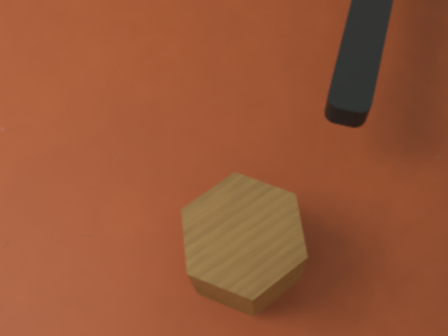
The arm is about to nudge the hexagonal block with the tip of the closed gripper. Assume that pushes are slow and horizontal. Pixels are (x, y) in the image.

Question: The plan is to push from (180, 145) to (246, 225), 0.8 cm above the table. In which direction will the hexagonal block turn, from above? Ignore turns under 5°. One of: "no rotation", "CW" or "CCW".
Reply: CW
